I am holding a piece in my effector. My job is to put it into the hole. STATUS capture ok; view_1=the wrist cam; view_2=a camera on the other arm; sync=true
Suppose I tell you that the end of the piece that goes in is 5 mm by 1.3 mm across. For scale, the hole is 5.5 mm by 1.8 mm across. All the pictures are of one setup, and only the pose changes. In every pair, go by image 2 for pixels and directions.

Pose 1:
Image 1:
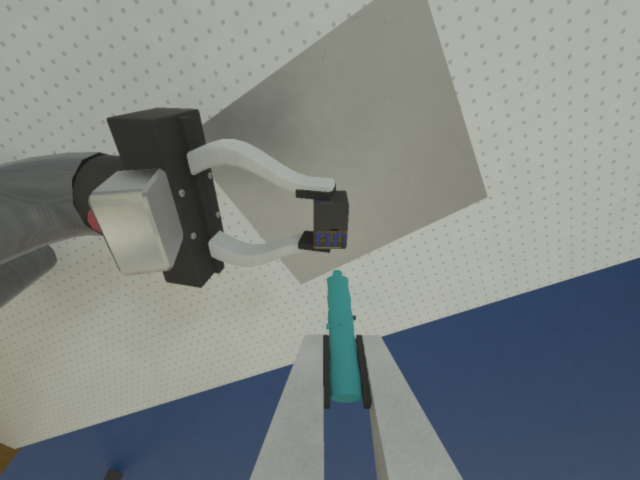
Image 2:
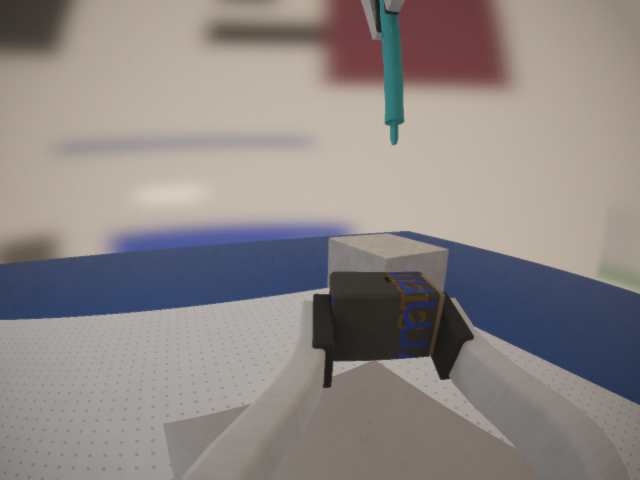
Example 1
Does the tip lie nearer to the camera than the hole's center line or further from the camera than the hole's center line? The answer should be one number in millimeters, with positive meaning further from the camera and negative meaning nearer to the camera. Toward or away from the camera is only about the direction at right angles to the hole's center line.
0.0

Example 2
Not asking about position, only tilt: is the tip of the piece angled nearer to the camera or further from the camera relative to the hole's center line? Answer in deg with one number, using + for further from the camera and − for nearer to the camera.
0
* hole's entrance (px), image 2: [387, 279]

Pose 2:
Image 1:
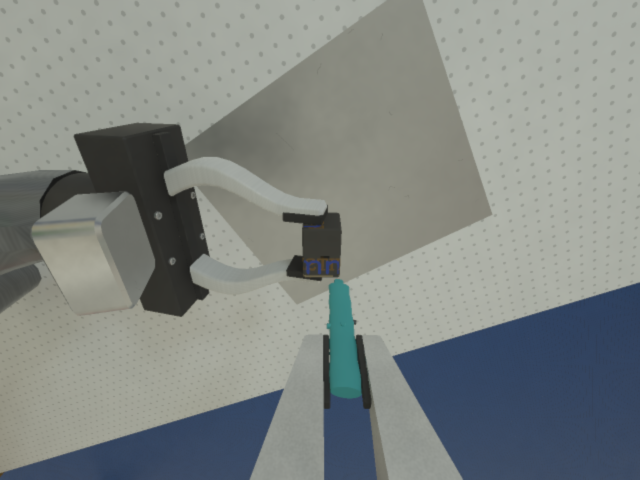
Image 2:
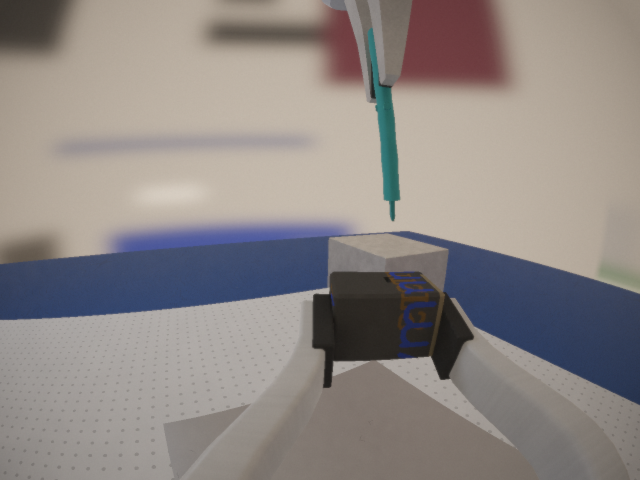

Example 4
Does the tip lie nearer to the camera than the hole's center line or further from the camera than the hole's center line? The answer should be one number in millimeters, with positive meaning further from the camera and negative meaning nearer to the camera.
7.6

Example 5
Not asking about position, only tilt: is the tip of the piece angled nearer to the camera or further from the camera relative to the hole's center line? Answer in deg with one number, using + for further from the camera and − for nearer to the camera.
2
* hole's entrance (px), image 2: [387, 279]

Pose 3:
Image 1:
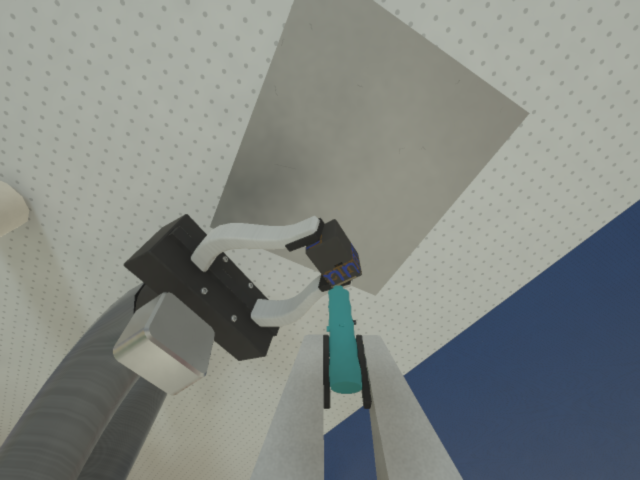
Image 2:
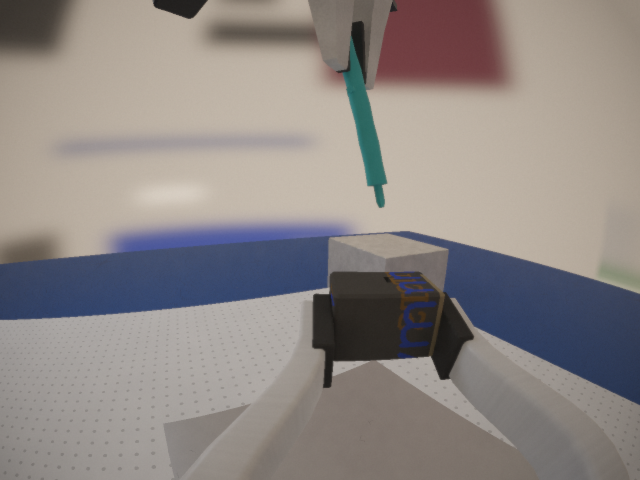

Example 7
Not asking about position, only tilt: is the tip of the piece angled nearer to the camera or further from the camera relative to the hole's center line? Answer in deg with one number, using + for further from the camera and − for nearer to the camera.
-3
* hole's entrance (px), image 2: [387, 279]

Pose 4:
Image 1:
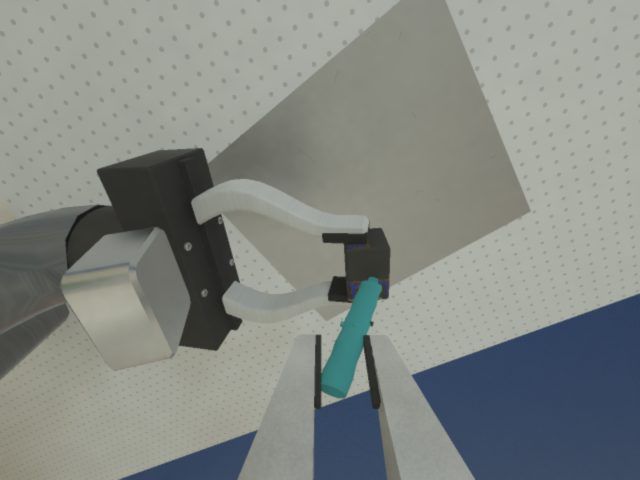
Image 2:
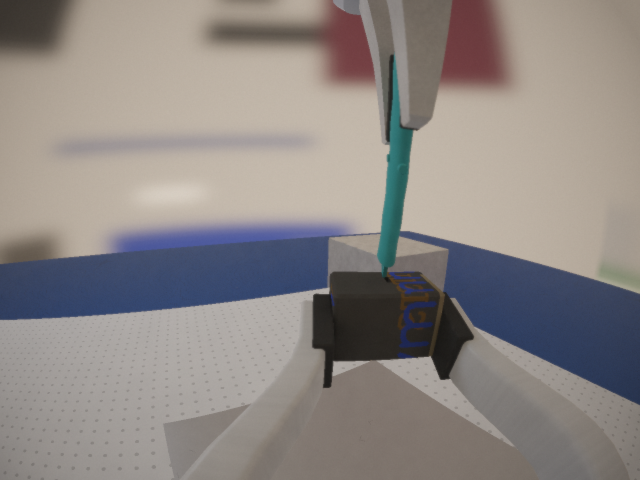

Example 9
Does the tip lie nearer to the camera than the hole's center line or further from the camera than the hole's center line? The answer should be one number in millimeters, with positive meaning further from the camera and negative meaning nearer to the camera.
0.3

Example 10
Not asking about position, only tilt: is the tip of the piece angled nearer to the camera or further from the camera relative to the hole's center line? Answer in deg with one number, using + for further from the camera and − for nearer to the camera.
20

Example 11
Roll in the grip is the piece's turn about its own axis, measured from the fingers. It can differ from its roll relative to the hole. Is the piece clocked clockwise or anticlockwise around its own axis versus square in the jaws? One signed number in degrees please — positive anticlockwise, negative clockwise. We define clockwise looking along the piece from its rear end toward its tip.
0
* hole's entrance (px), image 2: [387, 279]

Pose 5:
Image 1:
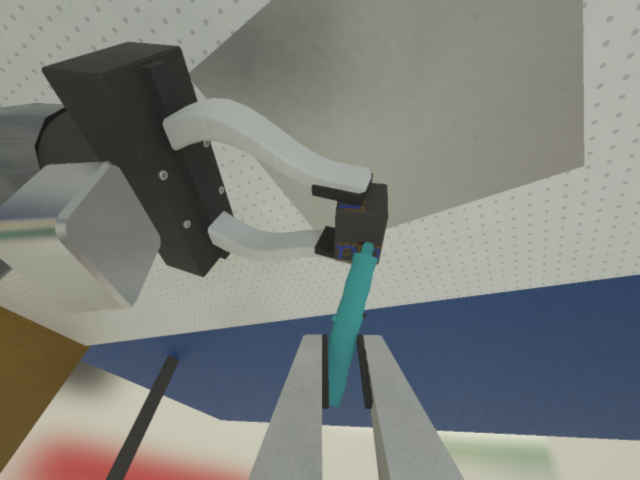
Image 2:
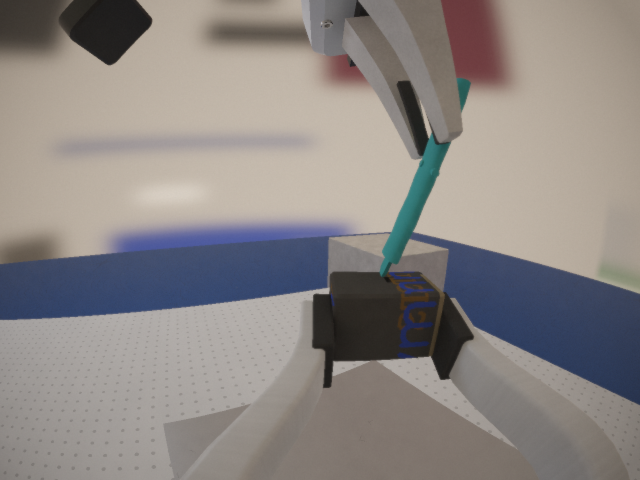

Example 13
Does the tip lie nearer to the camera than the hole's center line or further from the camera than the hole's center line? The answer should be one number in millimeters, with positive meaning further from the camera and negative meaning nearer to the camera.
2.4

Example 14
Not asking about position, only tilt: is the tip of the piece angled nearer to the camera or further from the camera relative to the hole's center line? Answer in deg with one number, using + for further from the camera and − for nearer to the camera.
6

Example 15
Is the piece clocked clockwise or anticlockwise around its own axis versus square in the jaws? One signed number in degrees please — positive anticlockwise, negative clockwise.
5
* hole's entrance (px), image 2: [387, 279]
